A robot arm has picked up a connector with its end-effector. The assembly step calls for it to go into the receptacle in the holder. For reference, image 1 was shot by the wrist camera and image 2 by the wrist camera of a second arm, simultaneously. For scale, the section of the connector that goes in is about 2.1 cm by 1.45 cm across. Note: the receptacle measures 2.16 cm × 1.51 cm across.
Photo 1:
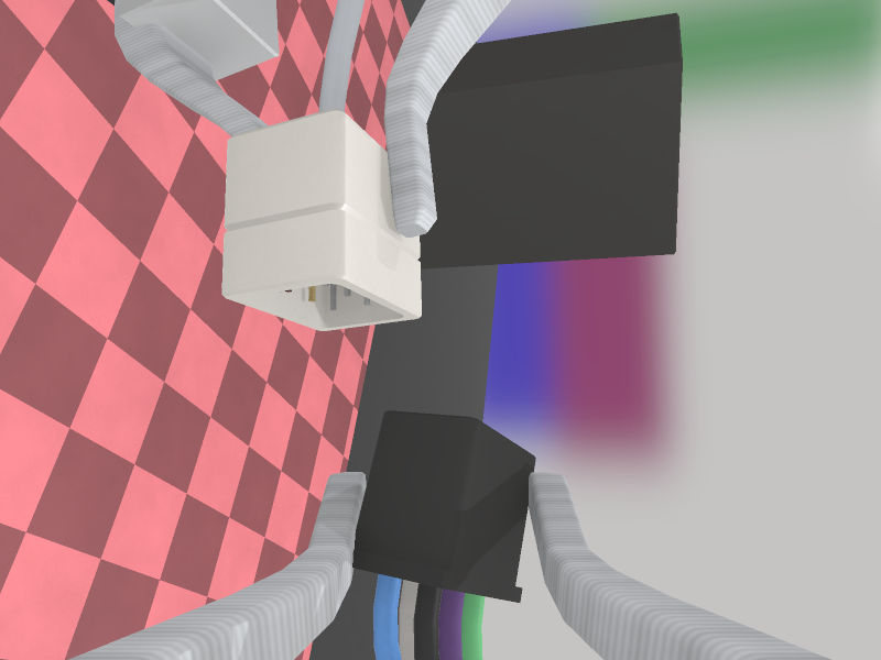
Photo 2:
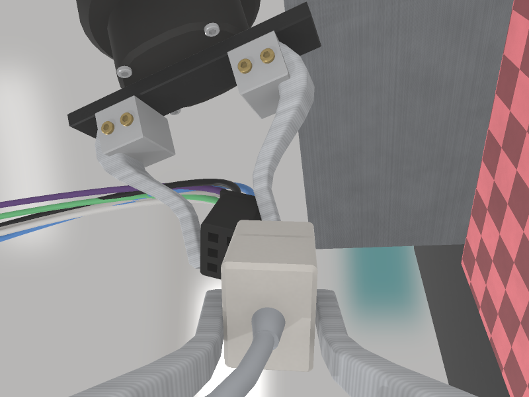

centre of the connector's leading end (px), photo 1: (463, 434)
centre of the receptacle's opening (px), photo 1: (329, 308)
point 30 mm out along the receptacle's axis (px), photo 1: (329, 520)
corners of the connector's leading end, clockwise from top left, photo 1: (380, 409), (475, 416), (539, 457), (453, 448)
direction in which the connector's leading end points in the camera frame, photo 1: [0.20, -0.92, 0.33]
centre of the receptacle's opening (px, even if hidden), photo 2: (274, 266)
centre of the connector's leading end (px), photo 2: (221, 255)
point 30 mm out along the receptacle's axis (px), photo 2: (279, 223)
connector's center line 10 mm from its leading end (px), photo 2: (231, 236)
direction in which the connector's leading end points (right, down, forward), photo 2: [-0.25, 0.49, -0.83]
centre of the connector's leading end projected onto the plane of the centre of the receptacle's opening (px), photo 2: (209, 286)
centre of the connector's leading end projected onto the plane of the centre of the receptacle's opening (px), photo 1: (458, 303)

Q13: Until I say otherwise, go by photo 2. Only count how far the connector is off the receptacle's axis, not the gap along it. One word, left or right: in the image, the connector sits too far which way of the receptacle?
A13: left

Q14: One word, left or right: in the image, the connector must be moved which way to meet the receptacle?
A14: right

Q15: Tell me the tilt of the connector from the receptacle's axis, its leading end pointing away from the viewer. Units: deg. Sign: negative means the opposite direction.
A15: +14

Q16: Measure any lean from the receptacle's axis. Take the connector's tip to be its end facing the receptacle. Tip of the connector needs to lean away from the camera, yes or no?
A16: No

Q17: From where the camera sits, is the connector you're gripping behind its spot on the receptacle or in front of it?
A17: Behind

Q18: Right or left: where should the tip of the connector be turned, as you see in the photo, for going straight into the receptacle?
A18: right

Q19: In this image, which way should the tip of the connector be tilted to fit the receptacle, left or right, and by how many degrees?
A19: Right, 7 degrees

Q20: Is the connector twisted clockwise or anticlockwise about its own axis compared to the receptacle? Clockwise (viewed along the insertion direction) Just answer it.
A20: anticlockwise

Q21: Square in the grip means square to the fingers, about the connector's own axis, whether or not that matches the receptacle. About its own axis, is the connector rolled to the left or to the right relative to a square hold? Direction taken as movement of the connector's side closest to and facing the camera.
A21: right

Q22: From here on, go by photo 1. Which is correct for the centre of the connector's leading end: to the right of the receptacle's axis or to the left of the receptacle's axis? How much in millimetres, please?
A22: right, 18.8 mm

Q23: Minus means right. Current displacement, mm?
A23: -18.8 mm
